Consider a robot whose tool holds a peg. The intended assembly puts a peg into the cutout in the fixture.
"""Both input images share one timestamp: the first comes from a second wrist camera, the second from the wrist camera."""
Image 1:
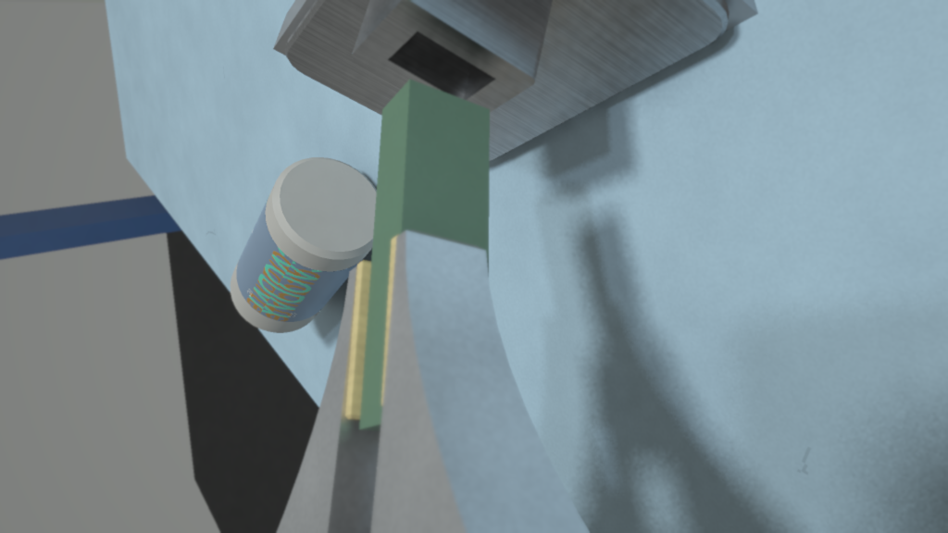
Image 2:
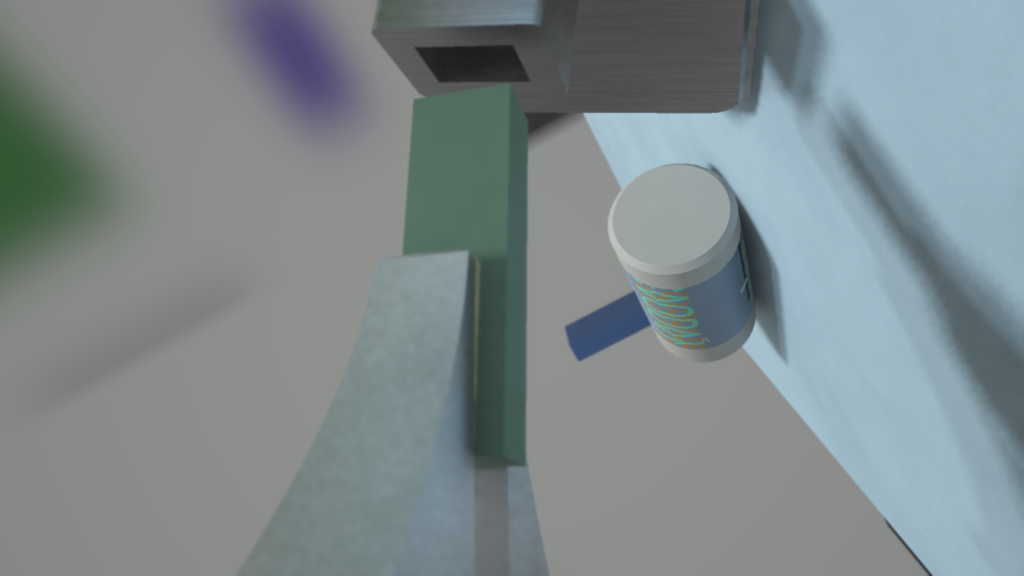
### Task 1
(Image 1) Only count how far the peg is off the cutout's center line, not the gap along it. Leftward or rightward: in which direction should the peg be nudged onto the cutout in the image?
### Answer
Leftward
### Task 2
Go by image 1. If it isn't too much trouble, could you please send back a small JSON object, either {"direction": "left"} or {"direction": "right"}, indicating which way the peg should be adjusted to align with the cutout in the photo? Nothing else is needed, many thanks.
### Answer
{"direction": "left"}
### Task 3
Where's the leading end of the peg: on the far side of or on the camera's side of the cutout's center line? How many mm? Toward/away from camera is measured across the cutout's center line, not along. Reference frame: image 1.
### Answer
0 mm
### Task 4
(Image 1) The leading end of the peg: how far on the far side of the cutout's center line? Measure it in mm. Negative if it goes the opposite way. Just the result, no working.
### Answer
0
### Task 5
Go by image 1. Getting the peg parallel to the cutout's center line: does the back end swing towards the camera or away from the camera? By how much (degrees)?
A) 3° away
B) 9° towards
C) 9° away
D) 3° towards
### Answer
A
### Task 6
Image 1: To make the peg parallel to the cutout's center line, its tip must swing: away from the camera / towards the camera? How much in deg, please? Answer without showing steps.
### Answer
3° towards
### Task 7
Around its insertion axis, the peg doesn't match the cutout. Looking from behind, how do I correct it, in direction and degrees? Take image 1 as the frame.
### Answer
Clockwise by 2°
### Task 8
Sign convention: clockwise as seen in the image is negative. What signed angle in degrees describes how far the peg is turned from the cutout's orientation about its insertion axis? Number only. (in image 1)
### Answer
2
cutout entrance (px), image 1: x=441, y=69
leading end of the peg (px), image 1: x=435, y=109
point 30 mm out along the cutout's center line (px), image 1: x=398, y=223
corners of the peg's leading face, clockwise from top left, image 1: x=409, y=79, x=489, y=109, x=458, y=136, x=382, y=109
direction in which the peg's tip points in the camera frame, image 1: [0.01, -0.94, 0.35]
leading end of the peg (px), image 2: x=472, y=110
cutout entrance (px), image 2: x=473, y=64
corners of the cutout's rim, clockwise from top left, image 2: x=413, y=47, x=513, y=44, x=530, y=81, x=439, y=82
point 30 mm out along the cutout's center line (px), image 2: x=444, y=247
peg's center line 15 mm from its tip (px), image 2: x=468, y=196
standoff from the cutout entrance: 8 mm
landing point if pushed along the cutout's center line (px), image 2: x=479, y=64
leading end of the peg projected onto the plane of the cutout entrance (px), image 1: x=446, y=71
